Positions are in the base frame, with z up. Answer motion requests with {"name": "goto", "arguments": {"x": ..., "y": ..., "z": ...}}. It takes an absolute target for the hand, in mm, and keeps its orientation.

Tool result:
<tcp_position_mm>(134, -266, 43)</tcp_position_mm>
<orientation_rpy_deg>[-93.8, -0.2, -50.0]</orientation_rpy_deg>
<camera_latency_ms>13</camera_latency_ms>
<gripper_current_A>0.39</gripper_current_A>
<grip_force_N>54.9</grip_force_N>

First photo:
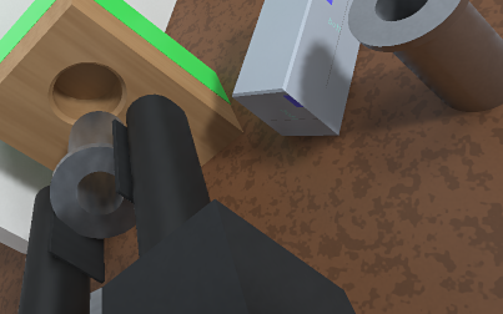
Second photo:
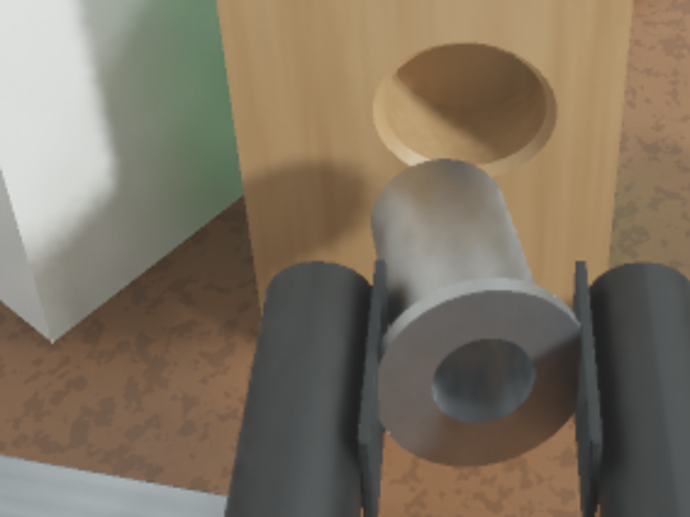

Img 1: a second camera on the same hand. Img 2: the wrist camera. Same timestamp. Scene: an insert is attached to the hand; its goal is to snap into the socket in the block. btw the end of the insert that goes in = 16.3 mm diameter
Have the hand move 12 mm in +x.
{"name": "goto", "arguments": {"x": 146, "y": -266, "z": 43}}
